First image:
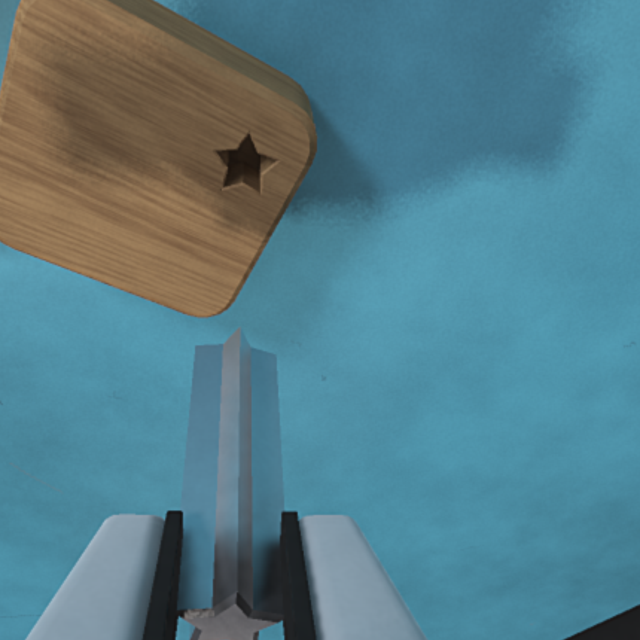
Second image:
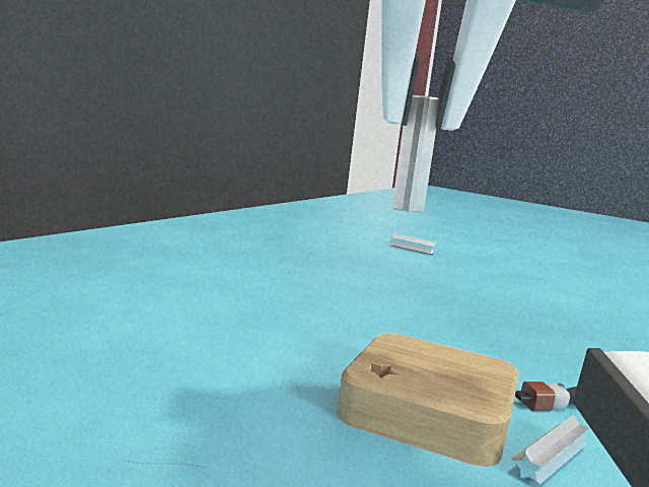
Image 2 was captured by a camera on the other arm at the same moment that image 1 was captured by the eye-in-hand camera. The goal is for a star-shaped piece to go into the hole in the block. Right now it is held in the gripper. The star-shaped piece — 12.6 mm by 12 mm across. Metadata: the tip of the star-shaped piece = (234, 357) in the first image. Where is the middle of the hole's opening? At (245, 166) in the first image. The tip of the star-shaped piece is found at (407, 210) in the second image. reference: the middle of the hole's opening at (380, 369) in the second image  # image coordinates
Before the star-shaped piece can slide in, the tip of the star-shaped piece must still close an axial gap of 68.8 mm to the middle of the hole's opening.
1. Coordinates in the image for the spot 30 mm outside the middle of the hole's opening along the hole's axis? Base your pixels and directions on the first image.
(245, 229)
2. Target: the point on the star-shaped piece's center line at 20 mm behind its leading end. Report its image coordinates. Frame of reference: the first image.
(232, 453)
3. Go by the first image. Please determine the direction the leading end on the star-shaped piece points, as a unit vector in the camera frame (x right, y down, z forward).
[-0.05, -0.70, 0.71]
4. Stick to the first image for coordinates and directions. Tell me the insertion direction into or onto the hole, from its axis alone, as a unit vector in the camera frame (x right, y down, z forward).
[-0.05, -0.70, 0.71]
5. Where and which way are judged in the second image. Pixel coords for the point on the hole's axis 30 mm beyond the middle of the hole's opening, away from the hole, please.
(390, 302)
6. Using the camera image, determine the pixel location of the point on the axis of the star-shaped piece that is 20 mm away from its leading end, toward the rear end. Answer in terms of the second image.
(414, 160)
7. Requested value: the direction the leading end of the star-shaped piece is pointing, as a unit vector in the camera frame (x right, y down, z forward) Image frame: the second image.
[-0.11, 0.97, 0.22]
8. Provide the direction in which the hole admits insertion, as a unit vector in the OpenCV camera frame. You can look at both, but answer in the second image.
[-0.11, 0.97, 0.22]
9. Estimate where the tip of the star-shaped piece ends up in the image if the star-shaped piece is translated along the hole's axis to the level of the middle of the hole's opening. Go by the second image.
(384, 368)
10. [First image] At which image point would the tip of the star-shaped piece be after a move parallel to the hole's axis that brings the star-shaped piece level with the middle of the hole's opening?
(238, 169)
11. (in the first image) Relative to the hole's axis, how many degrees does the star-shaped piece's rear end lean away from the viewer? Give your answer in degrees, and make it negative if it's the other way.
0
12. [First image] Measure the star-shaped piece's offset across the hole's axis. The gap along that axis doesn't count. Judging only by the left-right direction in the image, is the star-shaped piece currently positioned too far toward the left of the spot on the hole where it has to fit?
Yes
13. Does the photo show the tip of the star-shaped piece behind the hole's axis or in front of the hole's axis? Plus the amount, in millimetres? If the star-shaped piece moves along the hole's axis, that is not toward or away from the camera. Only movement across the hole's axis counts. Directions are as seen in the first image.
behind, 0.9 mm
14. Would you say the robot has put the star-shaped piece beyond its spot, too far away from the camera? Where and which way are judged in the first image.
Yes
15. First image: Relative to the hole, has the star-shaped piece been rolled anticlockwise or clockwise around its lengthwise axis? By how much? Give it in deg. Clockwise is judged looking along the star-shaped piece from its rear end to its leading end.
clockwise, 1°
